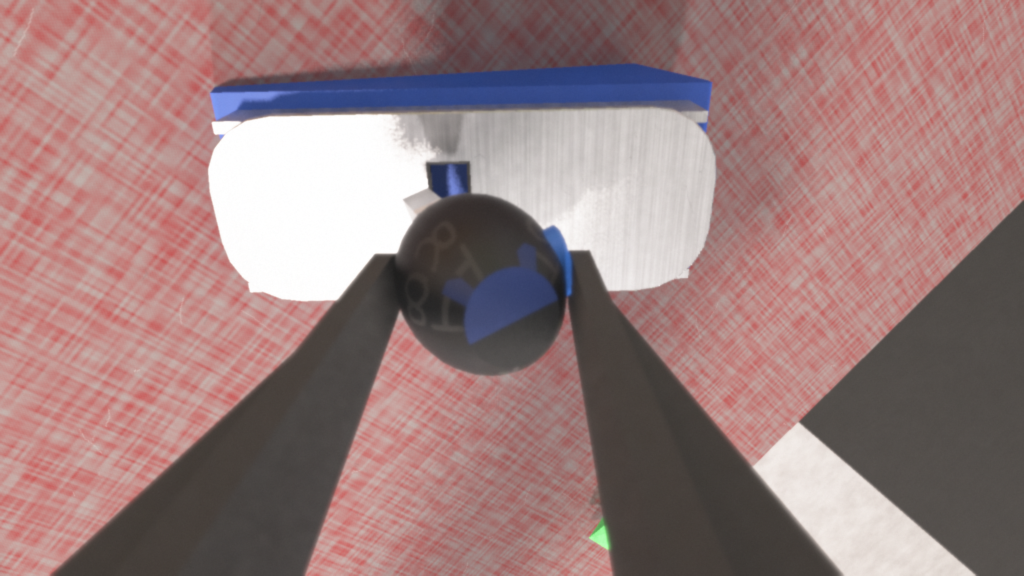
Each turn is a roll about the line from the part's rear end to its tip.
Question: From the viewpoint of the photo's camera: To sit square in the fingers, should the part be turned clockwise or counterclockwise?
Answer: Clockwise
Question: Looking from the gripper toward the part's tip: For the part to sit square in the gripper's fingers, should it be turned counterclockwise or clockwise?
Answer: Clockwise
